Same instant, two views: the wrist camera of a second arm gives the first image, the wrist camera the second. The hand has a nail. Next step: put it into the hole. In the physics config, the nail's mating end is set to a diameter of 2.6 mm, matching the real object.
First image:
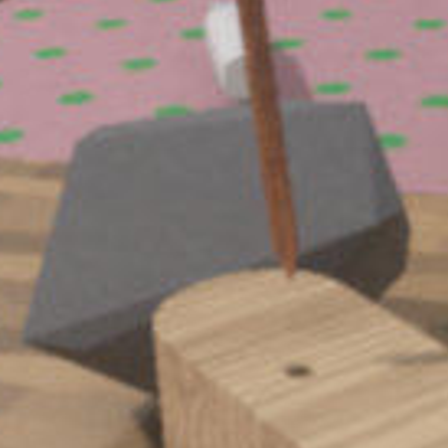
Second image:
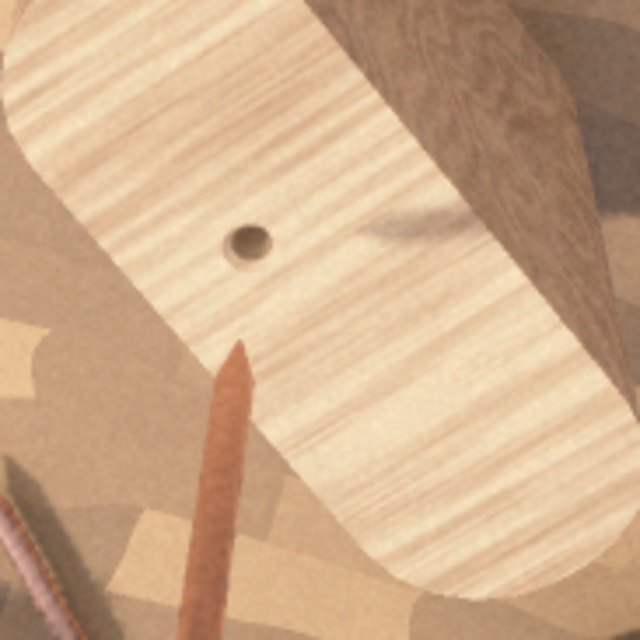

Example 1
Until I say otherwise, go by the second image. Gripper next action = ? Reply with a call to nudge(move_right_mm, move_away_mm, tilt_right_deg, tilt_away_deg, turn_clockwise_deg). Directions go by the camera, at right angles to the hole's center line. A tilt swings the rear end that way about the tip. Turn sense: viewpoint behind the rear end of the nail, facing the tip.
nudge(0.6, -0.4, 4, -4, 0)

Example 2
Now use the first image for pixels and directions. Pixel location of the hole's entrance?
[302, 368]

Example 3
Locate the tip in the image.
[291, 279]

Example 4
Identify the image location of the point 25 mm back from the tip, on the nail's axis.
[255, 40]

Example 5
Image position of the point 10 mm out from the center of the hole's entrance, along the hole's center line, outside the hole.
[297, 277]

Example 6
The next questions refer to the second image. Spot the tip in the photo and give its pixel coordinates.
[239, 341]

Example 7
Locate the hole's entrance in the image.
[251, 247]

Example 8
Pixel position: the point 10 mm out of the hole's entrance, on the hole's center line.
[248, 336]

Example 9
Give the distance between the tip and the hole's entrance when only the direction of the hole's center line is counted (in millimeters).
10.0 mm

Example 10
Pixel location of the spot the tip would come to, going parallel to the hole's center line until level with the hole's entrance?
[243, 252]

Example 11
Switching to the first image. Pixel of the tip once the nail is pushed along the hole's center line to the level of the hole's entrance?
[296, 370]
